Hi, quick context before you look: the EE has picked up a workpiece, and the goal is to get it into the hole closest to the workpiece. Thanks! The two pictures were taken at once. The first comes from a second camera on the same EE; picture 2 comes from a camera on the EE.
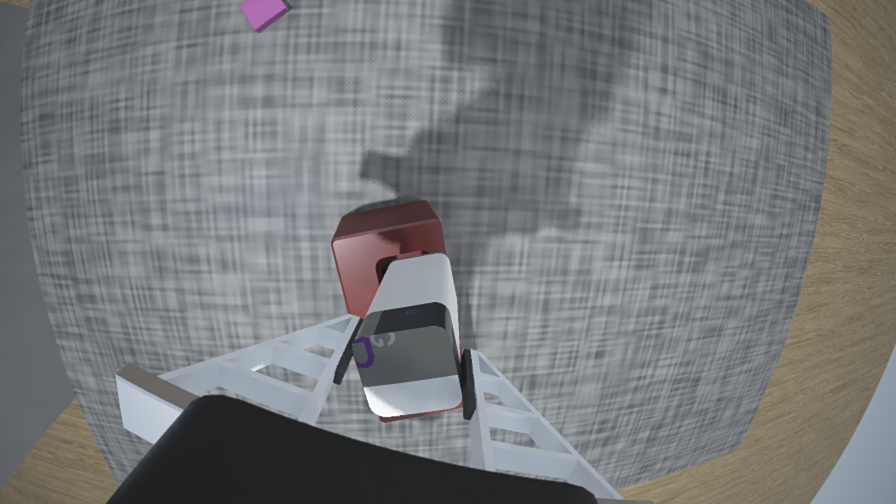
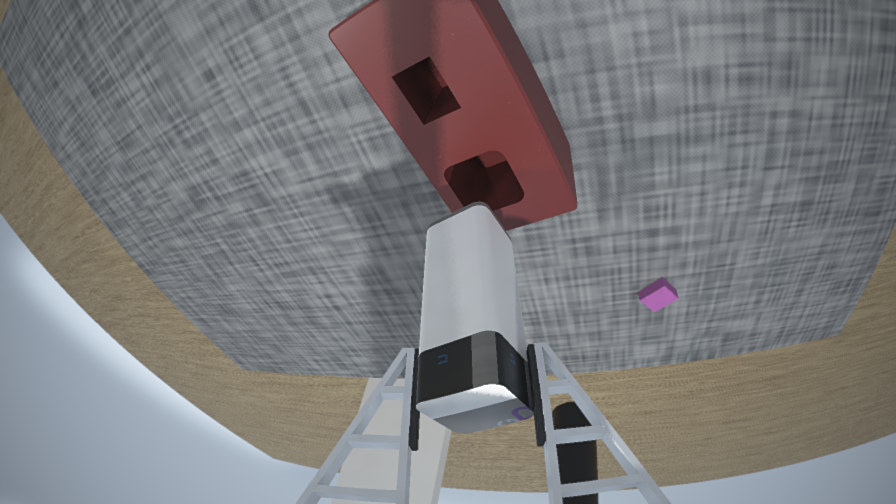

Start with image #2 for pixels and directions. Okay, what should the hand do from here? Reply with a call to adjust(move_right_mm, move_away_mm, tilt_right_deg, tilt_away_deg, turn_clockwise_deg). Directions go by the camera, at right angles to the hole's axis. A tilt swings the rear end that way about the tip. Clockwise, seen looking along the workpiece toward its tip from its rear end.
adjust(2.1, -8.8, -9, 2, 2)

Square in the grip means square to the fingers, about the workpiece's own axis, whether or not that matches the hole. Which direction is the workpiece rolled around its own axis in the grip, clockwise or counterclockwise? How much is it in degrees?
Counterclockwise, 28.0°
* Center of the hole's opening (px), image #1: (407, 280)
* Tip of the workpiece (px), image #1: (423, 284)
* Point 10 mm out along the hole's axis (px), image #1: (408, 288)
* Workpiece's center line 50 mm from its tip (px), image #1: (414, 334)
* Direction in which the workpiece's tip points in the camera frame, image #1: [0.00, -0.26, 0.97]
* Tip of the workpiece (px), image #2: (469, 235)
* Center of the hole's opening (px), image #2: (484, 184)
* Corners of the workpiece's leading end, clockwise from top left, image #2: (422, 227), (483, 197), (514, 243), (458, 268)
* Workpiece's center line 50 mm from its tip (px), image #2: (474, 339)
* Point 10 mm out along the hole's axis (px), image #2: (481, 198)
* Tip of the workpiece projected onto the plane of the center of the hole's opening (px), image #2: (476, 199)
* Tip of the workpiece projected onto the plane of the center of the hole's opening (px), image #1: (418, 267)
